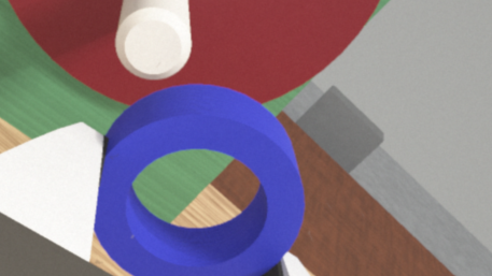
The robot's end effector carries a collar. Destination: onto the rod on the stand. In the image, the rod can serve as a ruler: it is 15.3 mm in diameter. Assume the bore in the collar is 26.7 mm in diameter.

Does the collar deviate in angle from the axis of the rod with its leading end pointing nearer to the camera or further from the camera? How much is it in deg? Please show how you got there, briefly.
If it were straight, the collar would be seen about 30° from end-on
It's seen about 31° from end-on
Its back end leans 31 - 30 = 1° further from the camera, so its leading end points nearer to the camera
=> 1° nearer

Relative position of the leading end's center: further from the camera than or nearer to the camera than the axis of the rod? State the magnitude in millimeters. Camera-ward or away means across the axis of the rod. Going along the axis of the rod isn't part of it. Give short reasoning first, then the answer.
Leading end at (196, 174), rod at (153, 47)
Gap along the axis ≈ 10.5 mm
Pushed straight on, it lands at (194, 150)
Its miss has a component of 103.4 px further from the camera
Scale that way ≈ 4.41 px/mm
Offset = 103.4 / 4.41 = 23.4 mm
=> 23.4 mm further

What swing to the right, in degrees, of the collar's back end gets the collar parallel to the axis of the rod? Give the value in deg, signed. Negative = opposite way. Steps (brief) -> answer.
Leading end at (196, 174)
10 mm back along its center line: (196, 201)
If it were straight, that would be at (197, 200)
The difference has a component of 1.2 px to the left
At about 5.22 px/mm, that's 1.2 / 5.22 = 0.2 mm
Its back end leans asin(0.2 / 10) = 1° that way, so its leading end points to the right
=> 1

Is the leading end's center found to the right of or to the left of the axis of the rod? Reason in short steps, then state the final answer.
Leading end at (196, 174), rod at (153, 47)
Gap along the axis ≈ 10.5 mm
Pushed straight on, it lands at (194, 150)
Its miss has a component of 39.9 px to the right
Scale that way ≈ 4.8 px/mm
Offset = 39.9 / 4.8 = 8.3 mm
=> right
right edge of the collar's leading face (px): (295, 174)
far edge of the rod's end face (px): (153, 74)
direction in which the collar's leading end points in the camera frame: [0.00, -0.51, 0.86]
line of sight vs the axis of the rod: 20°
